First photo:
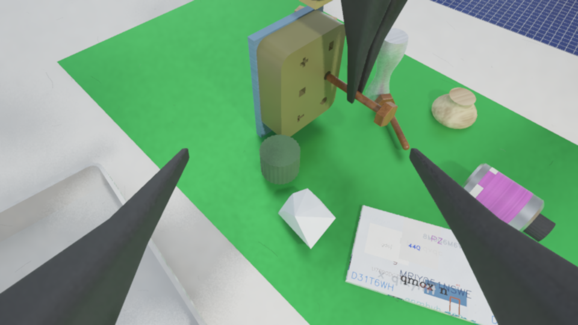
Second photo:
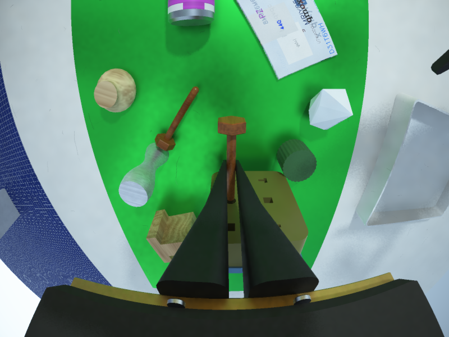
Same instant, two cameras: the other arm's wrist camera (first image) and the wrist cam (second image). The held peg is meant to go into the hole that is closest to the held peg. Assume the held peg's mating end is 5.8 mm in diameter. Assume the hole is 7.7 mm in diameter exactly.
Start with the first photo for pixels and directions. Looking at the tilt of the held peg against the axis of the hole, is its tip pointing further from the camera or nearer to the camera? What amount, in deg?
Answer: 0°
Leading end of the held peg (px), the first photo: (327, 75)
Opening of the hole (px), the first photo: (327, 75)
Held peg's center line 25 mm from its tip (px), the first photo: (352, 92)
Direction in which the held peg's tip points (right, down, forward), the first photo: [-0.69, -0.59, 0.42]
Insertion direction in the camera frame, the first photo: [-0.69, -0.59, 0.42]
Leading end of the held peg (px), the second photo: (230, 200)
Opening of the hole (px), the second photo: (230, 200)
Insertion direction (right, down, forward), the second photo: [0.00, 0.87, 0.50]
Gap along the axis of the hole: 0 mm
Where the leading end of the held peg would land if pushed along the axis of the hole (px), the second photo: (230, 200)
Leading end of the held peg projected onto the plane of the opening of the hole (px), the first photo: (327, 75)
